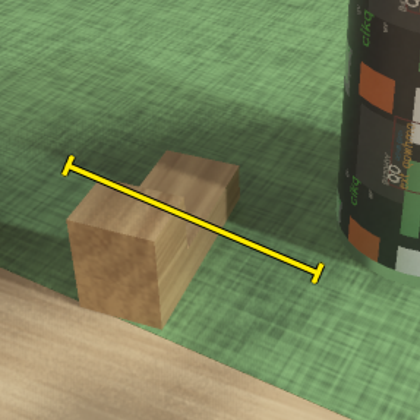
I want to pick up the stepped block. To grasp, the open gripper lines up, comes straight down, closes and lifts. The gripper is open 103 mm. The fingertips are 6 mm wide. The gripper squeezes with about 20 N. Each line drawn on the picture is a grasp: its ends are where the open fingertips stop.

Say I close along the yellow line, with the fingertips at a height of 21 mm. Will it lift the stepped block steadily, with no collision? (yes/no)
no
